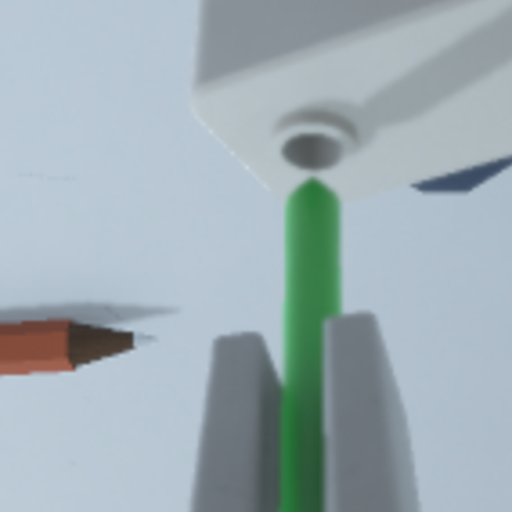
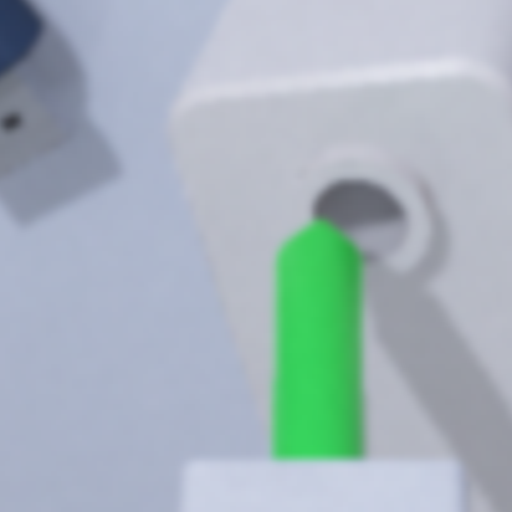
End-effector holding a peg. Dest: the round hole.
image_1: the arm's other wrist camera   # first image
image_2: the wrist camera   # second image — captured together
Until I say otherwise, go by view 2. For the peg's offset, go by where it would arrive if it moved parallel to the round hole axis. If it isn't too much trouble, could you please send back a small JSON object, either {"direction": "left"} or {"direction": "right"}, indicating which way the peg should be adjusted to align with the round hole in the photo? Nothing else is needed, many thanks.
{"direction": "right"}
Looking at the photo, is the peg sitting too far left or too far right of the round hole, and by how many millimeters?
Too far left, 2.4 mm
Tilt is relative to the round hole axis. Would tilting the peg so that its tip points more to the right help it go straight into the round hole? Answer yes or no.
yes
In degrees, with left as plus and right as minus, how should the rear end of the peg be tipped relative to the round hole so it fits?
+15°
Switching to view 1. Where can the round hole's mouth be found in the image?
(313,152)
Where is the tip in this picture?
(313,183)
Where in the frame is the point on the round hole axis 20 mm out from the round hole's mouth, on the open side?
(306,307)
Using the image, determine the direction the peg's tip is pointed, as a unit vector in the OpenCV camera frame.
[0.00, -0.75, 0.66]
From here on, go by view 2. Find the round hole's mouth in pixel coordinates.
(360,220)
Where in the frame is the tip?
(318,229)
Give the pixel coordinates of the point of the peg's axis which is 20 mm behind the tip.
(318,431)
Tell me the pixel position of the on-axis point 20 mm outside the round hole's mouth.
(290,392)
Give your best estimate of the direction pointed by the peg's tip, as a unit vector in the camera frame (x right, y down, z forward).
[0.00, -0.75, 0.66]
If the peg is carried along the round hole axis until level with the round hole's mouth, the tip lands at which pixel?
(327,209)
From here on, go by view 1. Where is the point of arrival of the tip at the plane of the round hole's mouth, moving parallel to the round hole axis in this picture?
(313,165)
